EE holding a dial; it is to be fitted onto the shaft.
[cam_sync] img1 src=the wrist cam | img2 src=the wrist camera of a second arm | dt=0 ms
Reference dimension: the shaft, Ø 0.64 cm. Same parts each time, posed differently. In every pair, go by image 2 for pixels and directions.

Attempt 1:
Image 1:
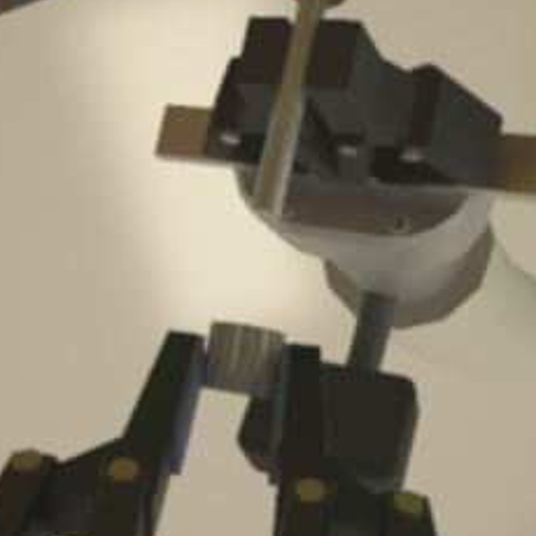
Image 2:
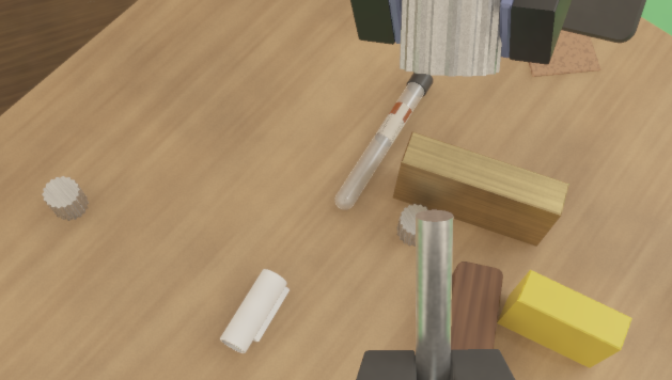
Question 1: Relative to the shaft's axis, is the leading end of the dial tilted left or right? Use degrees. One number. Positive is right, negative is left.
-3

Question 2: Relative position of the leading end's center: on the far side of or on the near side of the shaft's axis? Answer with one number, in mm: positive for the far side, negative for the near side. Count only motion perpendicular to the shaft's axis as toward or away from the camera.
0.6
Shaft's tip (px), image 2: (434, 215)
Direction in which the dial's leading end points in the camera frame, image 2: [-0.03, 0.92, 0.38]

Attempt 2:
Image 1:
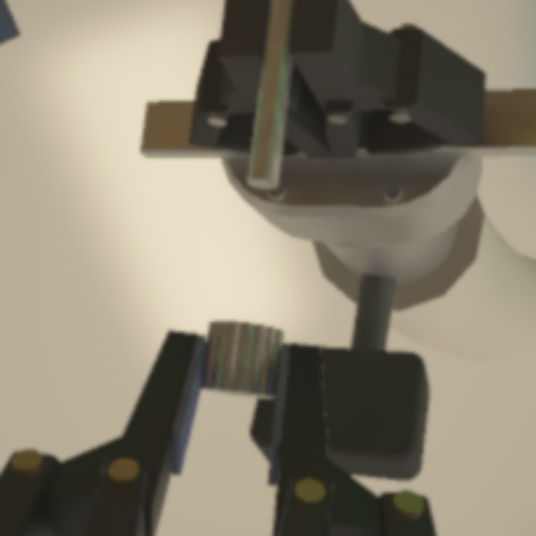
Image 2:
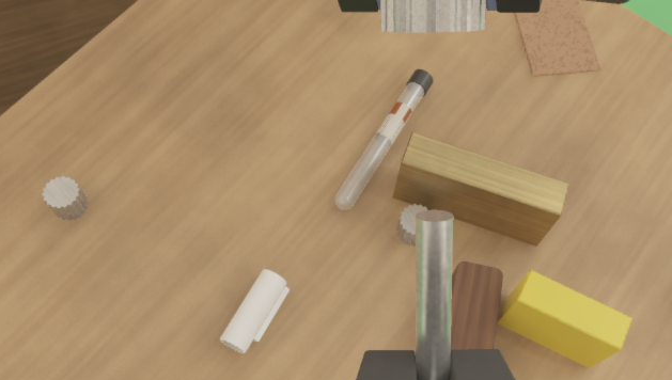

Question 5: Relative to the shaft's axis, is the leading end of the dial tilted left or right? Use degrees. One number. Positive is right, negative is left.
0

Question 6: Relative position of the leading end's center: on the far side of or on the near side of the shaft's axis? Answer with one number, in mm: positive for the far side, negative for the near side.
-1.8
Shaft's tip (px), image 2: (434, 215)
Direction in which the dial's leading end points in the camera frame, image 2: [0.02, 0.94, 0.34]
